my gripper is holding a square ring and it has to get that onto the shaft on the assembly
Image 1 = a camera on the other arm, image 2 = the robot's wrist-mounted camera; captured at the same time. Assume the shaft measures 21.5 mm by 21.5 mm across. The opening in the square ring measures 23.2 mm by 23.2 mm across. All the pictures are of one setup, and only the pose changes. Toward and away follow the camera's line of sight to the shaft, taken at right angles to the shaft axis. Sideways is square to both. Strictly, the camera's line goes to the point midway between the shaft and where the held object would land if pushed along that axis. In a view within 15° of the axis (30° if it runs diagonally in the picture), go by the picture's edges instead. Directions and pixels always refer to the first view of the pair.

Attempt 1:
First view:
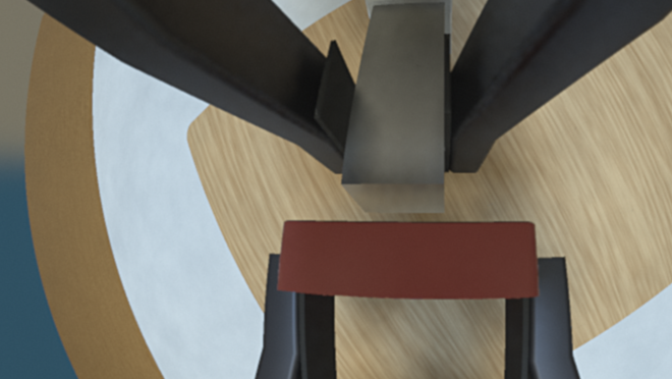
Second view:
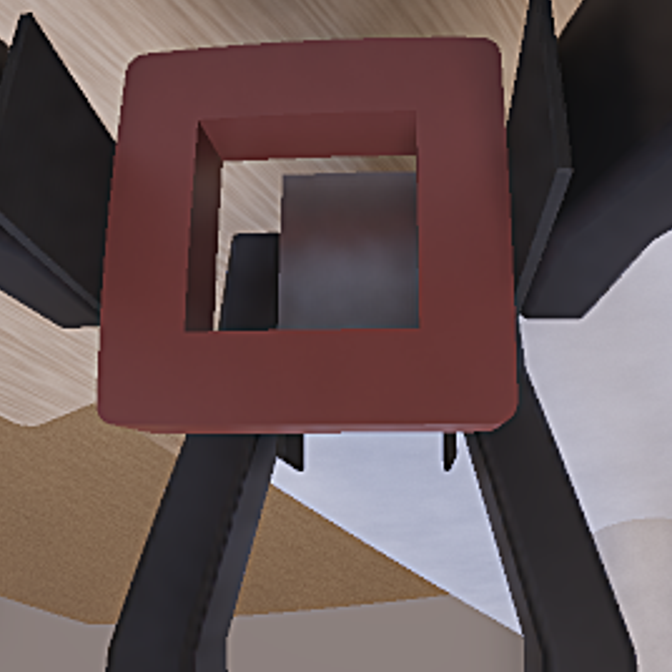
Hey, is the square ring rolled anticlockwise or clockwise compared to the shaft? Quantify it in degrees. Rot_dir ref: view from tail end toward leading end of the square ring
0°
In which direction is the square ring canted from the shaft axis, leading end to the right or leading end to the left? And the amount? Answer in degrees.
0°
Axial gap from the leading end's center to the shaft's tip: 11.1 mm

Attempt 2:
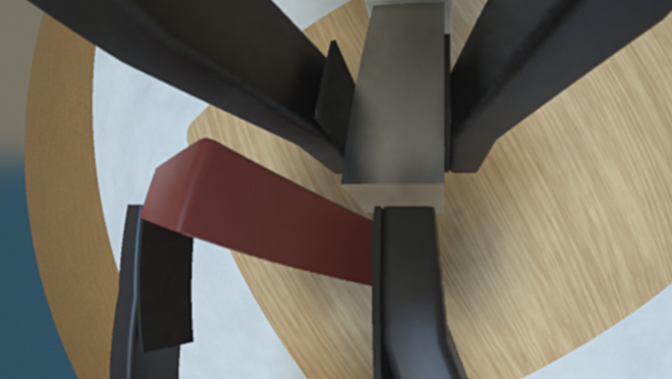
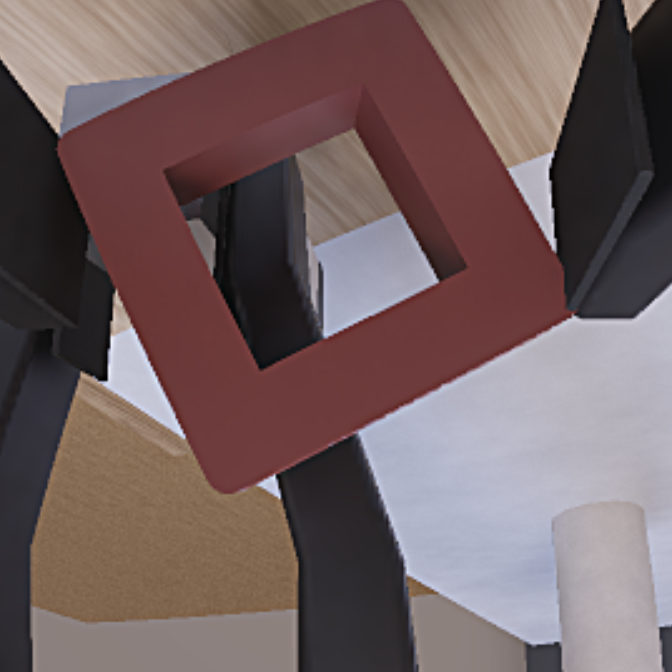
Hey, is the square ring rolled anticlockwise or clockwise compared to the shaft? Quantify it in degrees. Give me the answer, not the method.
28° anticlockwise
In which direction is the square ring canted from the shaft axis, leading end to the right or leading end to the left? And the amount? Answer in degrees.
9° right
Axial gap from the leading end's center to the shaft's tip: 5.2 mm

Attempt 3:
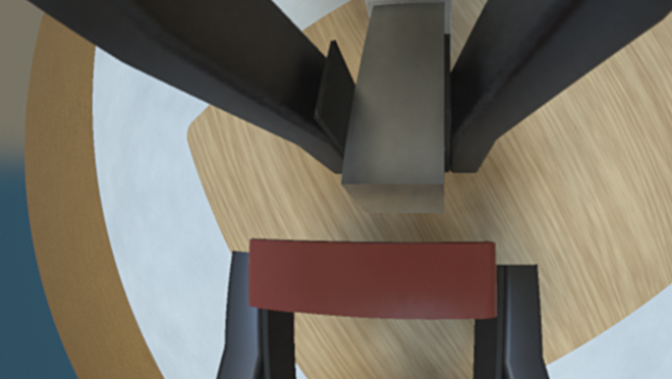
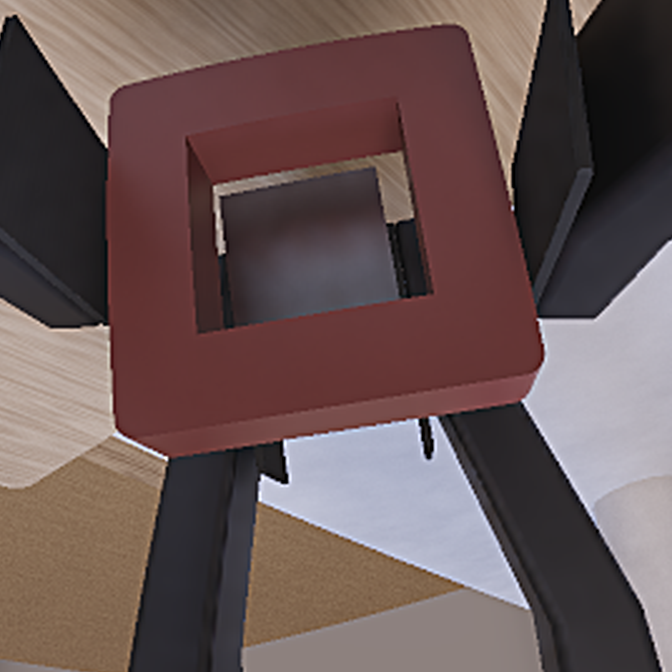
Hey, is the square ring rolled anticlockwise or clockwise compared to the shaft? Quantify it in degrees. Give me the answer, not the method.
1° clockwise
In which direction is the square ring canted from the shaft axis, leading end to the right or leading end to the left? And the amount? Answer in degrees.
2° left
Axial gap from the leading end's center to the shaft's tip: 11.8 mm

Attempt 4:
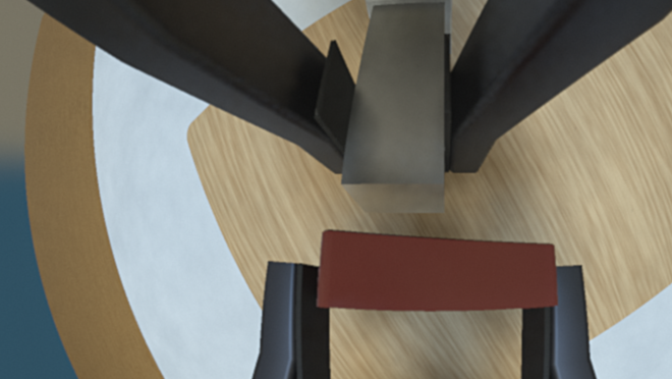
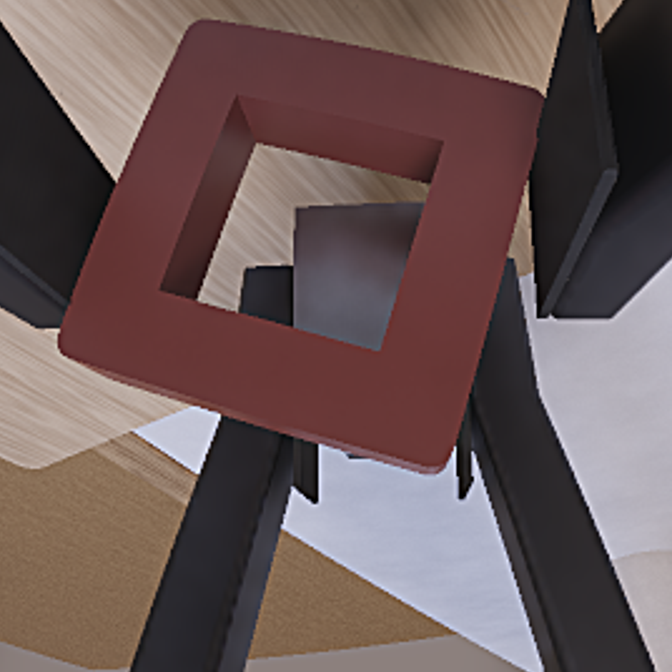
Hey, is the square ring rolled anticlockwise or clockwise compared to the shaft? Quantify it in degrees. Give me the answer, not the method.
18° clockwise
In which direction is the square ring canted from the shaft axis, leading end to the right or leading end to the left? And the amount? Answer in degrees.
0°
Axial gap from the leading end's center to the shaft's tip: 13.0 mm

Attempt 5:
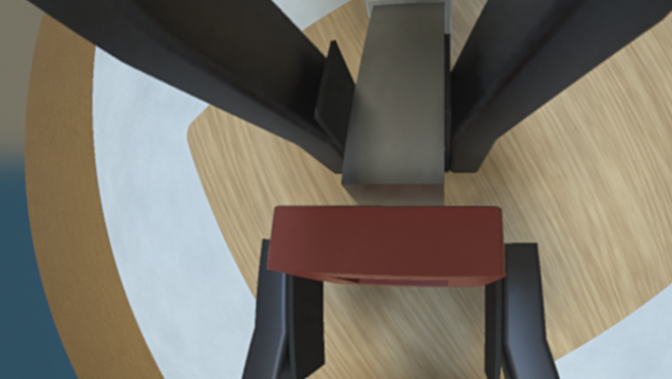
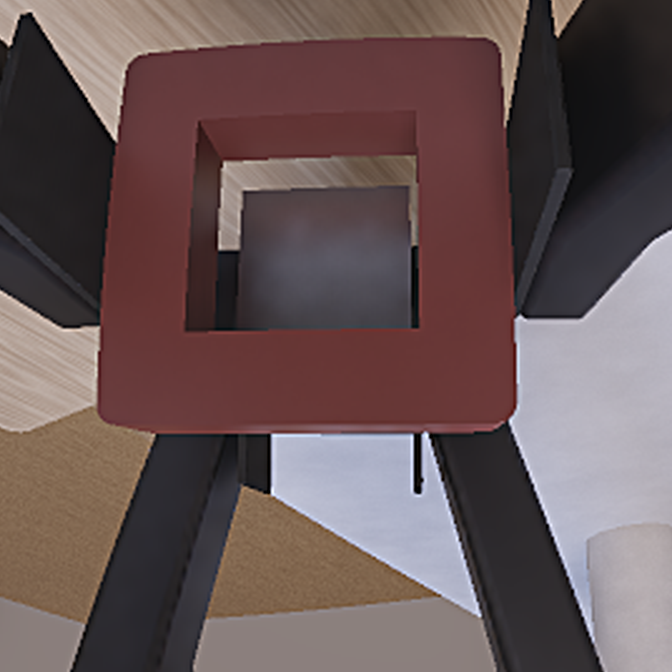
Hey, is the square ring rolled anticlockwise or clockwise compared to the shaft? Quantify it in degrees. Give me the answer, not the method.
0°
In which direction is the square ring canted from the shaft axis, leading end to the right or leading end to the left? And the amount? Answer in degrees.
0°
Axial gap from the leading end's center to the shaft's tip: 7.6 mm
